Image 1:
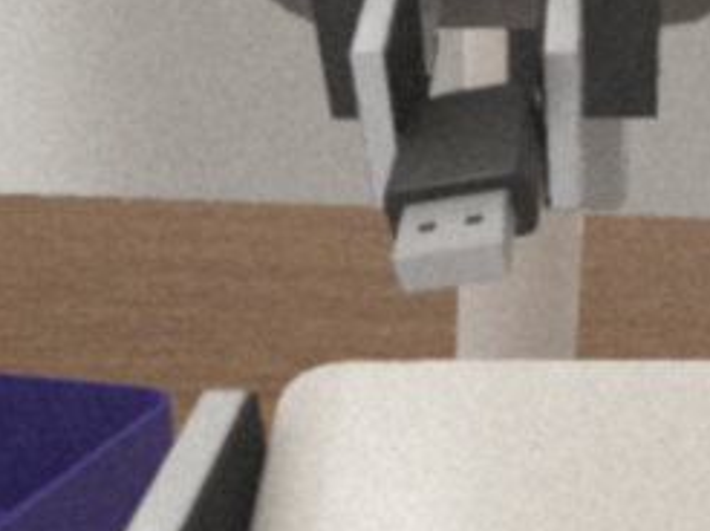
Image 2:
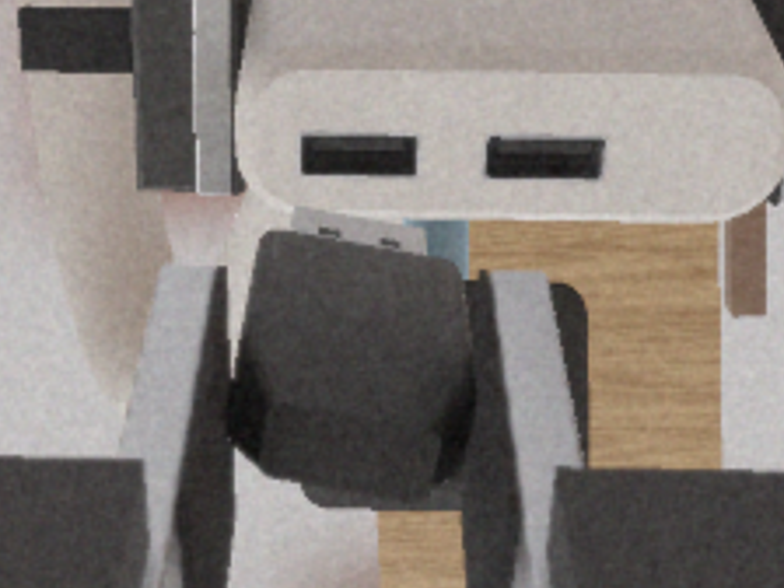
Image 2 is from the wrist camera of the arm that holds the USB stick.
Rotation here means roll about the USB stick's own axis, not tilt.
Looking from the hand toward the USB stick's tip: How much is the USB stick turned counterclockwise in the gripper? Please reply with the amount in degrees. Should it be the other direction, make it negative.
-9.8
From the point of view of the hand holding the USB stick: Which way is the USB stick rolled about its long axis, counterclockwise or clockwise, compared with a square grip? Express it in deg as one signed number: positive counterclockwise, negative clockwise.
-9.8
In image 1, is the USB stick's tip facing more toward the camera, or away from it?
toward
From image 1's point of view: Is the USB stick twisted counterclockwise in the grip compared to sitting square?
yes
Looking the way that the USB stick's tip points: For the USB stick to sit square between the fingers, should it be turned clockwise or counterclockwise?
counterclockwise
